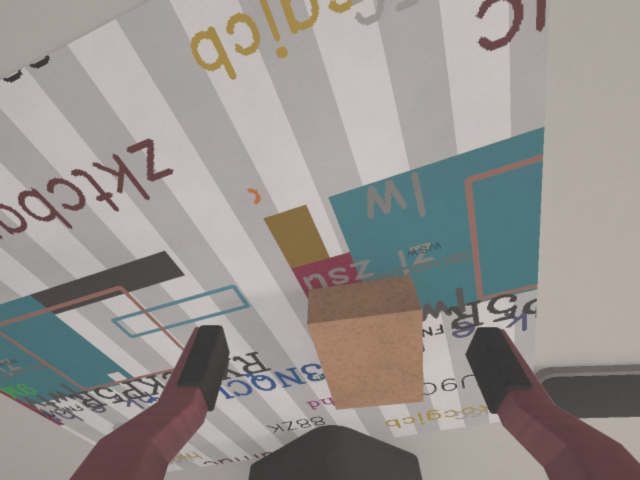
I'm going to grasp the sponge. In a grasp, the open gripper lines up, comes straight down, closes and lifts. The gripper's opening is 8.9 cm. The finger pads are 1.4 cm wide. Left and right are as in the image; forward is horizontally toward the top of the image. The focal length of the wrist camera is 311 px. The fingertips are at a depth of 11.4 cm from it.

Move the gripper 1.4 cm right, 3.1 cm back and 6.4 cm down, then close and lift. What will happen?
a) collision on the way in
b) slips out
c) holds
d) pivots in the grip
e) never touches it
b

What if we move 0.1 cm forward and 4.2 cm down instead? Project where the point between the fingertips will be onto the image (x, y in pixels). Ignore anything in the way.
(342, 264)

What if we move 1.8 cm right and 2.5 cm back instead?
(388, 378)

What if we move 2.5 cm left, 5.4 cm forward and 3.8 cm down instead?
(279, 158)

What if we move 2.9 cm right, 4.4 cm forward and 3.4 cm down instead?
(426, 189)
